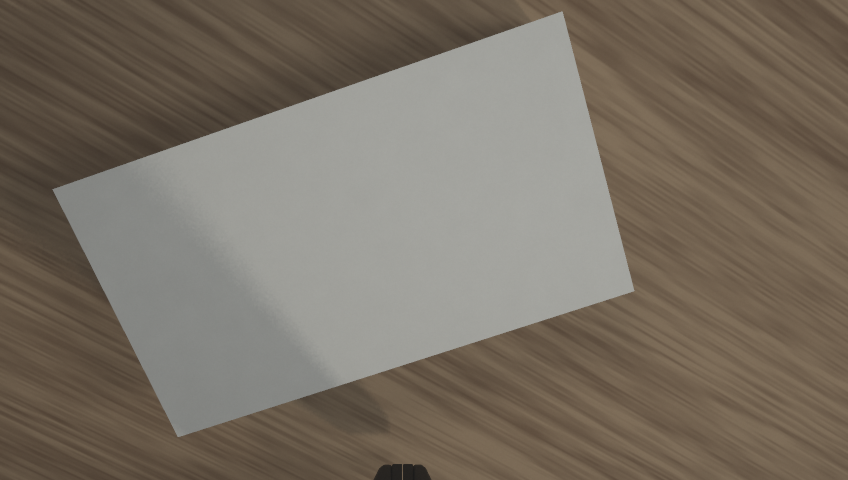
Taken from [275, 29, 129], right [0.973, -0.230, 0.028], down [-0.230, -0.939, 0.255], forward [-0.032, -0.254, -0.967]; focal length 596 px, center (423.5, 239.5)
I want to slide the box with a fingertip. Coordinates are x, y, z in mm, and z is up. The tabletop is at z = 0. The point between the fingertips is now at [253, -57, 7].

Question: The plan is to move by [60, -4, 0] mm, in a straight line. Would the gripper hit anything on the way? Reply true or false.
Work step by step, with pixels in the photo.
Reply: Path of the gripper's tip: [402, 472] to [656, 430]
Height above the table: 7 mm to 7 mm
Nothing is in the way.
Answer: false

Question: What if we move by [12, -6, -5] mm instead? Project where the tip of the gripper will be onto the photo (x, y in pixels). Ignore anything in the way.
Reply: [455, 470]

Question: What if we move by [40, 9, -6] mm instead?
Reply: [557, 389]
